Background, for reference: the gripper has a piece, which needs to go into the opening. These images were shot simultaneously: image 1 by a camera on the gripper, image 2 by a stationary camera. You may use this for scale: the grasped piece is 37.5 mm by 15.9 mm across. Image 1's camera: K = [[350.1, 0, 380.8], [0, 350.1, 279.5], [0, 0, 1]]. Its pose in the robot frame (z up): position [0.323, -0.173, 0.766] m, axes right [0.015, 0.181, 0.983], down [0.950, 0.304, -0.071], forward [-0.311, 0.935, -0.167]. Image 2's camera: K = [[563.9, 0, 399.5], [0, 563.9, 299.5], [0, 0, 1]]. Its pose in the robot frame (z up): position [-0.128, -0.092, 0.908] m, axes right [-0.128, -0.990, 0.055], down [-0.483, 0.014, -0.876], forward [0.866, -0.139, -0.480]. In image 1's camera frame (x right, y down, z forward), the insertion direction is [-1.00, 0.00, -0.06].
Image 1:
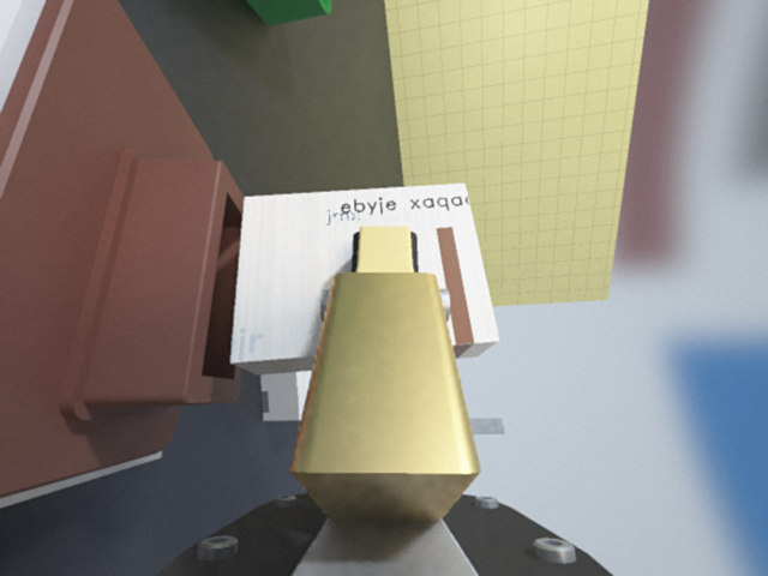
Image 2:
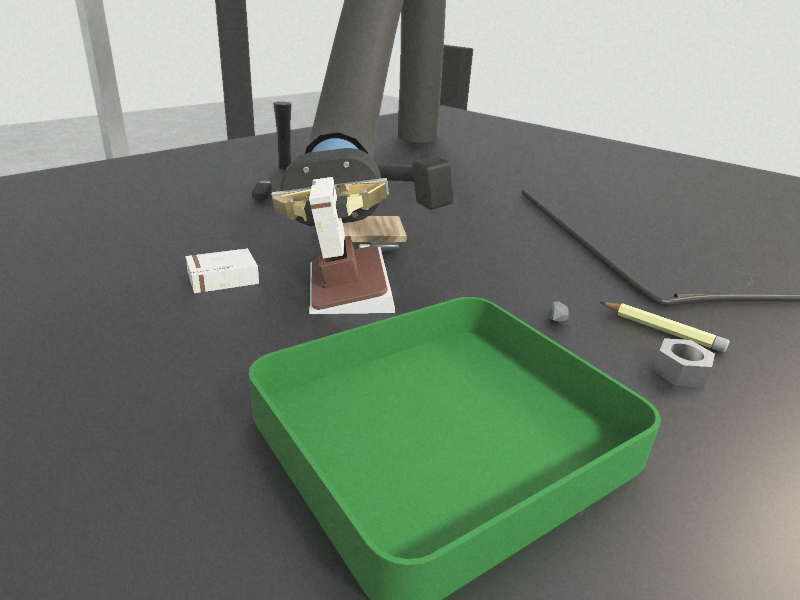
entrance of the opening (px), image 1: [230, 288]
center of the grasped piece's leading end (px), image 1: [250, 286]
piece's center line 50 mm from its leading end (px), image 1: [466, 270]
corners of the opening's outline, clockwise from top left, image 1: [227, 191], [250, 227], [234, 379], [201, 375]
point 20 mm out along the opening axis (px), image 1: [319, 288]
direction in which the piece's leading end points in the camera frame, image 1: [-1.00, 0.07, -0.04]
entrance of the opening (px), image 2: [335, 250]
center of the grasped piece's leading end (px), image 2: [334, 245]
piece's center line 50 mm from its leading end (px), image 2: [321, 188]
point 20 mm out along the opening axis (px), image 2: [329, 228]
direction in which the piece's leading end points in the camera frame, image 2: [0.13, 0.82, 0.55]
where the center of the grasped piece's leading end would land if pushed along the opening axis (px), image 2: [335, 250]
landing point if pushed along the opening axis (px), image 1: [230, 286]
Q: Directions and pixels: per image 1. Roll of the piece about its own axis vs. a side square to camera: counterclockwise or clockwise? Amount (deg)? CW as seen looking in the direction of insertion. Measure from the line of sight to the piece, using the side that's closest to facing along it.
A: clockwise, 24 deg
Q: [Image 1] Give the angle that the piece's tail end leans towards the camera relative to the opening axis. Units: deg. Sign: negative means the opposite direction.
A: 1
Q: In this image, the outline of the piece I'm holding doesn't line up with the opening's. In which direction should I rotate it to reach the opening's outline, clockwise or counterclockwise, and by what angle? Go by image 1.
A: Counterclockwise, 5°.
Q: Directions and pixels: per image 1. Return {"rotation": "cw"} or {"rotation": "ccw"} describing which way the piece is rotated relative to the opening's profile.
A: {"rotation": "cw"}
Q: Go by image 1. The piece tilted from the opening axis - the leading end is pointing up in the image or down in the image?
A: down
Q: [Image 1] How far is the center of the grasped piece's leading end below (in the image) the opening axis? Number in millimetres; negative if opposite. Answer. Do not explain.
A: -0.5
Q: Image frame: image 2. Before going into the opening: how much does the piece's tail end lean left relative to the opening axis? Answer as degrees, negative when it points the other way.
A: -2
